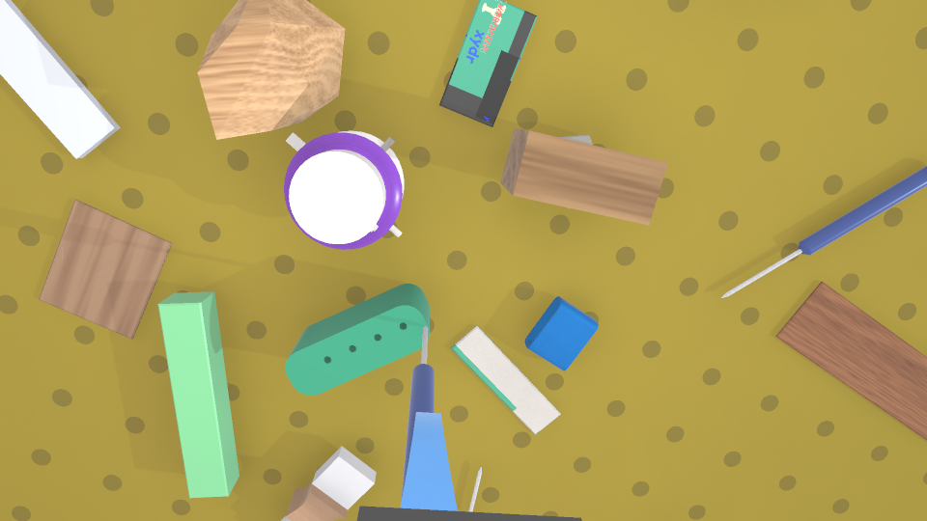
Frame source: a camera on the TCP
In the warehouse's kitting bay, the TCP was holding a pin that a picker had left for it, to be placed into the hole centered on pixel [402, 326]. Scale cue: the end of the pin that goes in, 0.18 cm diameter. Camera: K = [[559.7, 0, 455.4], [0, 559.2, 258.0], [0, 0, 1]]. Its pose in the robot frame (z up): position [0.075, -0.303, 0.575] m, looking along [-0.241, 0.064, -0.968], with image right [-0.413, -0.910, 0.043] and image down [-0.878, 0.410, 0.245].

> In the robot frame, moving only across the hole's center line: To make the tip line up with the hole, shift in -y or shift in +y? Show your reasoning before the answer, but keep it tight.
Move right ≈ -8.4 mm, along [-0.50, -0.87, 0.00]
Move away from the camera ≈ 0.9 mm, along [-0.87, 0.50, 0.00]
y: -8.4 × -0.87 + 0.9 × 0.5 = 7.8 mm
So: +y
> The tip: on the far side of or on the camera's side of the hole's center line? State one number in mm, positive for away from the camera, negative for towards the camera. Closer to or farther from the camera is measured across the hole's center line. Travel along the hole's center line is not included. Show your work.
Tip at [425, 326], hole at [402, 326]
Gap along the axis ≈ 0.1 mm
Pushed straight in, it lands at [425, 325]
Its miss has a component of 2.2 px towards the camera
Scale that way ≈ 2.53 px/mm
Offset = 2.2 / 2.53 = 0.9 mm
So: -0.9
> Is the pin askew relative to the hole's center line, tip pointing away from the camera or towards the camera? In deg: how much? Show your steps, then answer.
Tip at [425, 326]
50 mm back along its center line: [422, 391]
If it were straight, that would be at [423, 389]
The difference has a component of 2.1 px away from the camera
At about 3.2 px/mm, that's 2.1 / 3.2 = 0.7 mm
Its rear end leans asin(0.7 / 50) = 1° that way, so its tip points towards the camera
So: towards, 1°
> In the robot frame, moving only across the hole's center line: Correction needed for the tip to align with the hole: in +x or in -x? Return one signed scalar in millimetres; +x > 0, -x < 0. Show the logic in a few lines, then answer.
Move right ≈ -8.4 mm, along [-0.50, -0.87, 0.00]
Move away from the camera ≈ 0.9 mm, along [-0.87, 0.50, 0.00]
x: -8.4 × -0.5 + 0.9 × -0.87 = 3.4 mm
So: 3.4
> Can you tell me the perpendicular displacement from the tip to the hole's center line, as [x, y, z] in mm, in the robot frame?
[3.4, 7.7, 0.0]
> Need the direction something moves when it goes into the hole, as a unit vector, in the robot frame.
[0.00, 0.00, -1.00]
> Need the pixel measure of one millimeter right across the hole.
2.7
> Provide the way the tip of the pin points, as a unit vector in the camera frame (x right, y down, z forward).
[-0.04, -0.26, 0.97]
